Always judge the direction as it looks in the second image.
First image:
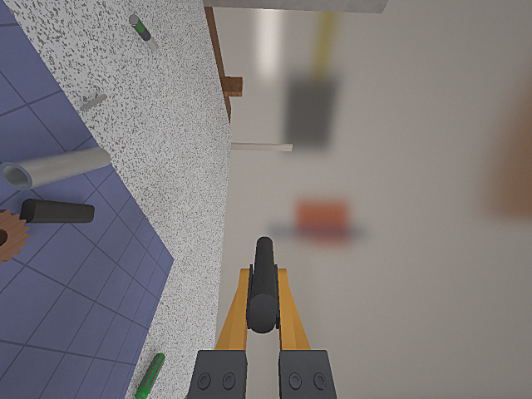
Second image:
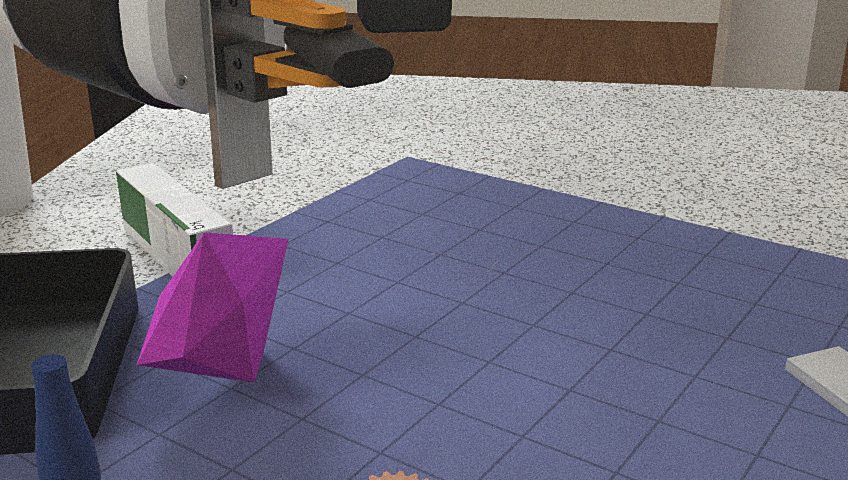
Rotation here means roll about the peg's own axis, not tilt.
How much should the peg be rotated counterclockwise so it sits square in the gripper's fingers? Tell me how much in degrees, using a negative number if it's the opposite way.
-5
